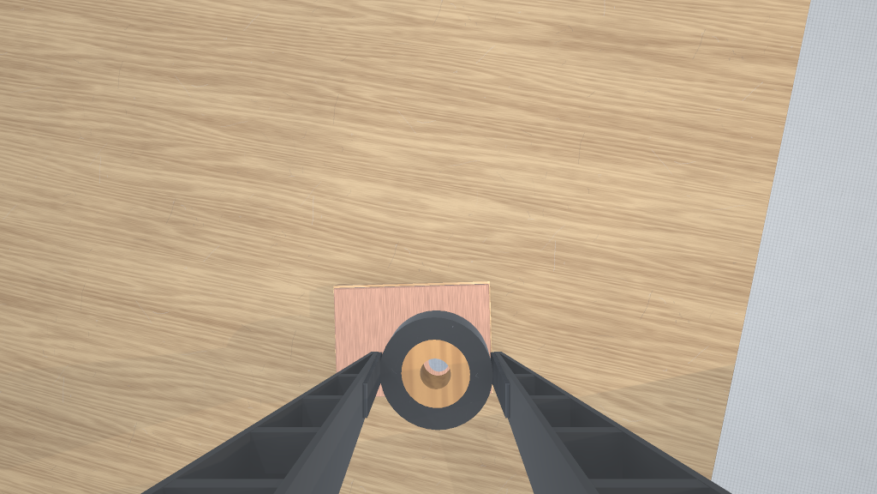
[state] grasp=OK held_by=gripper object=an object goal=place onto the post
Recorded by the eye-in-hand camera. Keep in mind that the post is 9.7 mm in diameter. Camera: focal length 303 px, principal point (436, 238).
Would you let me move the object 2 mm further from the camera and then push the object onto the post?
Not yet. Tilt the object's tail end 4° to the right, pivoting on its leading end. Then make that move, and guide it straight on.

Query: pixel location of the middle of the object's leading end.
(437, 361)

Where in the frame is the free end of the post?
(438, 361)

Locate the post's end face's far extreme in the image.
(439, 371)

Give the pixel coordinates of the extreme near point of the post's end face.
(438, 350)

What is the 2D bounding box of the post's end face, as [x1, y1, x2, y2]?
[428, 350, 449, 371]

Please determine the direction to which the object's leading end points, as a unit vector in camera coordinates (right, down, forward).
[0.07, -0.02, 1.00]

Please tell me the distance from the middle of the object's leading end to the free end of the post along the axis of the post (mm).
4 mm

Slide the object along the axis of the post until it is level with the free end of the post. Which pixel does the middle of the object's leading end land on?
(437, 357)

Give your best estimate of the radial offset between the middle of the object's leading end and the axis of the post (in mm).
2 mm
